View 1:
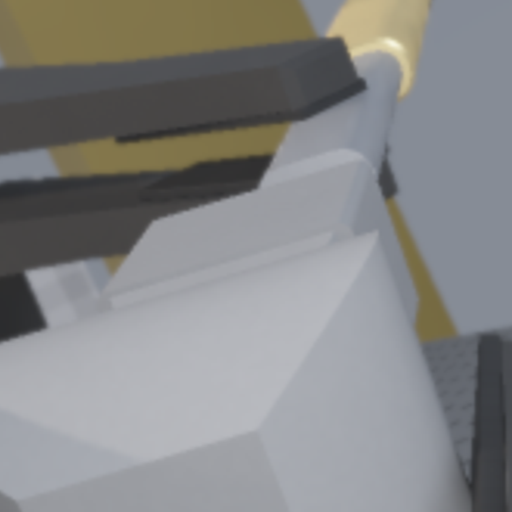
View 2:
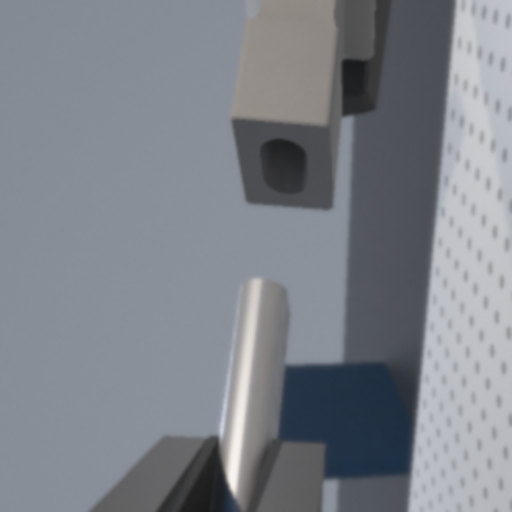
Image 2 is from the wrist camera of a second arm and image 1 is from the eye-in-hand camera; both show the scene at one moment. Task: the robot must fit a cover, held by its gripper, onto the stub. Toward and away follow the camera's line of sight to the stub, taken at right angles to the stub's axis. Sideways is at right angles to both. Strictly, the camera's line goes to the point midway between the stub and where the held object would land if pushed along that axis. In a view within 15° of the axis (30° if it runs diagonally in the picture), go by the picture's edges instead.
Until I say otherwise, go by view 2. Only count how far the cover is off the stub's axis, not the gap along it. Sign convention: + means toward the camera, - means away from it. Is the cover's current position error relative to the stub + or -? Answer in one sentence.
The error is +.
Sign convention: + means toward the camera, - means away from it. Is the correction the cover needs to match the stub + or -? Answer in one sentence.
The correction is -.
